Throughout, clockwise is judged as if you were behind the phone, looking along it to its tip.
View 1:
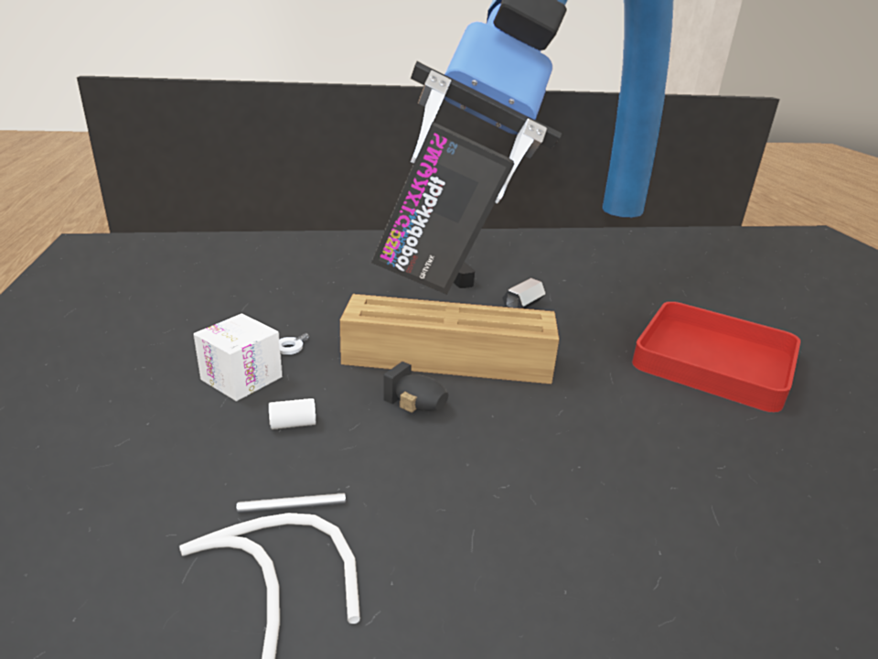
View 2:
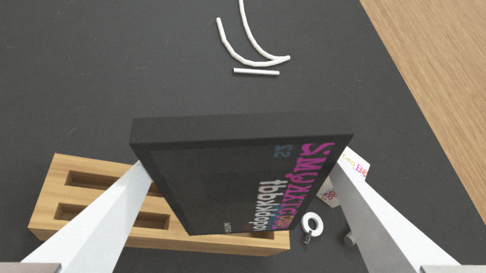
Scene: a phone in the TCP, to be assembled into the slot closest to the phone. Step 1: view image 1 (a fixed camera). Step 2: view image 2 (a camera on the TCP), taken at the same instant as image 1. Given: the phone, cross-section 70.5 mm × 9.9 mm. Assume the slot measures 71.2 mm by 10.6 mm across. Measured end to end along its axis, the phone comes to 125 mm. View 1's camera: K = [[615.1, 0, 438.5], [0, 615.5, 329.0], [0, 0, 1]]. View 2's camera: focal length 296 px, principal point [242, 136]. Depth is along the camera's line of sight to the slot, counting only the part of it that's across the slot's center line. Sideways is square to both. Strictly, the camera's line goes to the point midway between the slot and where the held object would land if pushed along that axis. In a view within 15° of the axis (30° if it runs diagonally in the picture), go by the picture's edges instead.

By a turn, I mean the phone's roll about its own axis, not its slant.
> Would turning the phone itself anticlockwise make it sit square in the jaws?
no
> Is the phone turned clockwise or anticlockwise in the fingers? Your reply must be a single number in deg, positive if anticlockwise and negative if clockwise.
3
